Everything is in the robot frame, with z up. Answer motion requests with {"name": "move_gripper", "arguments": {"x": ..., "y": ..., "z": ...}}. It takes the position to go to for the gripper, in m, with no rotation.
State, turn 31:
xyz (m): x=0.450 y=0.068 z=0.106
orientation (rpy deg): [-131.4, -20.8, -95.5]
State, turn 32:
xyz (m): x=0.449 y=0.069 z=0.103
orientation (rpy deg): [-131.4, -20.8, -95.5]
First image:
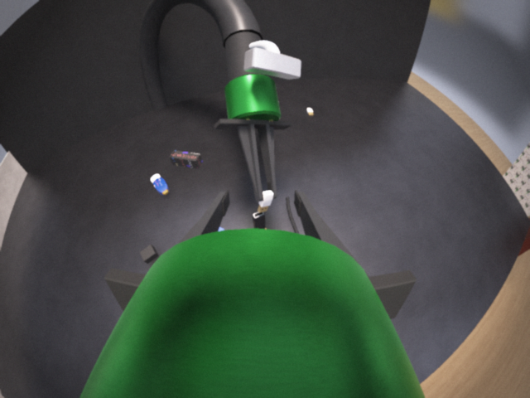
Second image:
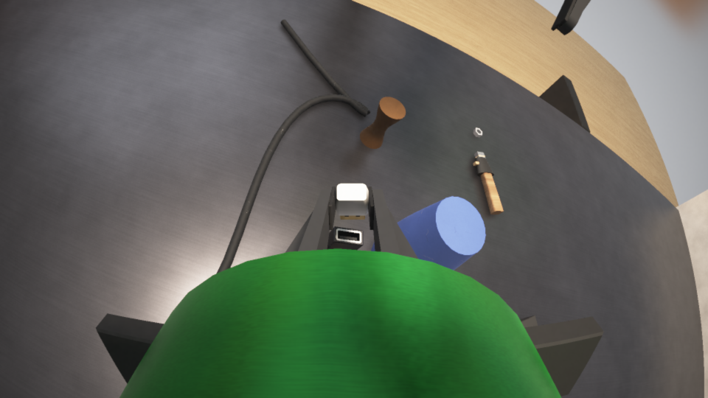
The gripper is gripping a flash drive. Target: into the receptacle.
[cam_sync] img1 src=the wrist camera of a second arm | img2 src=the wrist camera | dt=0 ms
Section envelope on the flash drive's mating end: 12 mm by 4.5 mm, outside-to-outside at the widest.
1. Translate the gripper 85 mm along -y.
{"name": "move_gripper", "arguments": {"x": 0.449, "y": -0.016, "z": 0.103}}

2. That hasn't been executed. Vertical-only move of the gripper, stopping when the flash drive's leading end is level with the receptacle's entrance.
{"name": "move_gripper", "arguments": {"x": 0.449, "y": 0.069, "z": 0.089}}
